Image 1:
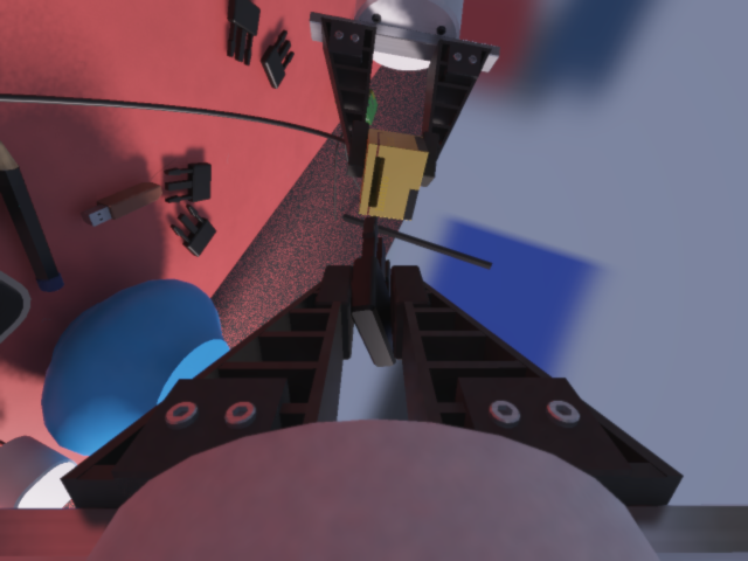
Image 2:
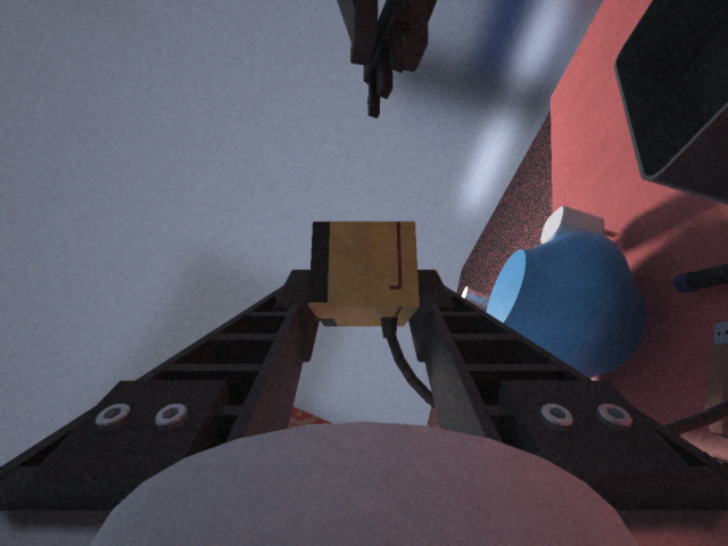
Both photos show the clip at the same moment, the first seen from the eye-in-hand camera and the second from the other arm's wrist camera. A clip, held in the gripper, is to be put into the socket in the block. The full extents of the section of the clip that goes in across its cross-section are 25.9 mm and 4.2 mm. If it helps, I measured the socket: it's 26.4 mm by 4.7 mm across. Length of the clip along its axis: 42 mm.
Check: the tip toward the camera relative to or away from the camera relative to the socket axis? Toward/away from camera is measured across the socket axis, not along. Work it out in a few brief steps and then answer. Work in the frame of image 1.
Image 1: tip at (378, 242), socket at (376, 183)
Image 2: tip at (385, 92), socket at (387, 245)
Let g be the gap along the axis, d the offset away from image 1's camera, and s the offset to the right in image 1
s ≈ 0.4 mm
In image 1 it looks 20.5 mm out along the axis: 0.39 g + 0.92 d = 20.5
In image 2 it looks 56.7 mm out along the axis: 0.93 g - 0.36 d + 0.09 s = 56.7
Solving: g = 59.7 mm, d = -3.0 mm
Answer: Toward

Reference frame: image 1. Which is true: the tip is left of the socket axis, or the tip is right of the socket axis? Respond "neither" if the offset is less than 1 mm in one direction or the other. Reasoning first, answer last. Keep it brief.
Tip at (378, 242), socket at (376, 183)
Gap along the axis ≈ 59.8 mm
Pushed straight in, it lands at (376, 177)
Its miss has a component of 0.9 px right
Scale that way ≈ 2.02 px/mm
Offset = 0.9 / 2.02 = 0.4 mm
Answer: neither

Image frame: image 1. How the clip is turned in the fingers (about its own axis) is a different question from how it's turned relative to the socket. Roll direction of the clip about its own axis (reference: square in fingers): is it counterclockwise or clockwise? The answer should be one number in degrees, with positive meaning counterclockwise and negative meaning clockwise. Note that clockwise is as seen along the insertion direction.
14

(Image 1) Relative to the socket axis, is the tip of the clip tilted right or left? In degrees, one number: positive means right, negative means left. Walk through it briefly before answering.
Tip at (378, 242)
30 mm back along its center line: (375, 307)
If it were straight, that would be at (379, 297)
The difference has a component of 4.0 px left
At about 3.37 px/mm, that's 4.0 / 3.37 = 1.2 mm
Its tail end leans asin(1.2 / 30) = 2° that way, so its tip points right
Answer: 2

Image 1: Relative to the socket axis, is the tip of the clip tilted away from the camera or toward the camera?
Toward

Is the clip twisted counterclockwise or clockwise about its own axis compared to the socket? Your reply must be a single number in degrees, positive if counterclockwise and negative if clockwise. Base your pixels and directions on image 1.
22

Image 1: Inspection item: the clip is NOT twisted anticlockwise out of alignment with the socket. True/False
False

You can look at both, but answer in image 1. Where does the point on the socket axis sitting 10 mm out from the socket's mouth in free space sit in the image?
(376, 191)

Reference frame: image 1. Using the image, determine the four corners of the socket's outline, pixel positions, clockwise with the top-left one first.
(375, 156), (385, 157), (376, 207), (367, 206)

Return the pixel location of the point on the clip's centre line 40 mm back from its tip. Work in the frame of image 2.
(383, 29)

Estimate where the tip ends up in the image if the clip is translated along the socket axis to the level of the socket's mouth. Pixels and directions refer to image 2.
(388, 242)

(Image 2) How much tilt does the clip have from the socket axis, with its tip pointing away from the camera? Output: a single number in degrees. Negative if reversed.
-9

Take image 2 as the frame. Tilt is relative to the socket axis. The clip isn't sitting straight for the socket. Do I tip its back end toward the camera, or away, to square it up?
Toward
